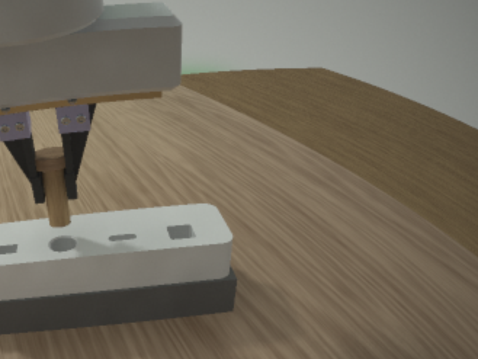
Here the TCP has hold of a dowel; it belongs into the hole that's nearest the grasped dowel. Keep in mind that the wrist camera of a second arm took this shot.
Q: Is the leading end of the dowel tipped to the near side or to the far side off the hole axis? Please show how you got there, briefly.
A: If it were straight, the dowel would be seen about 61° from end-on
It's seen about 65° from end-on
Its tail end leans 65 - 61 = 4° to the far side, so its leading end points to the near side
Final answer: Near side

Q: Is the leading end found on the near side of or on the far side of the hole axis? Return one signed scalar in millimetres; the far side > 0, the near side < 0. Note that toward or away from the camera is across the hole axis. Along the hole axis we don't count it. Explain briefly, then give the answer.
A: Leading end at (60, 222), hole at (63, 243)
Gap along the axis ≈ 11.5 mm
Pushed straight in, it lands at (62, 238)
Its miss has a component of 5.2 px to the far side
Scale that way ≈ 0.8 px/mm
Offset = 5.2 / 0.8 = 6.5 mm
Final answer: 6.5

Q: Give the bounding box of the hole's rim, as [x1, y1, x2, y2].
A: [49, 236, 76, 250]

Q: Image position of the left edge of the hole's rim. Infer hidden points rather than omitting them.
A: (49, 245)

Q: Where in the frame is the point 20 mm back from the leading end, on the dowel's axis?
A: (56, 193)

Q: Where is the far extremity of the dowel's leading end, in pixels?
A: (59, 218)
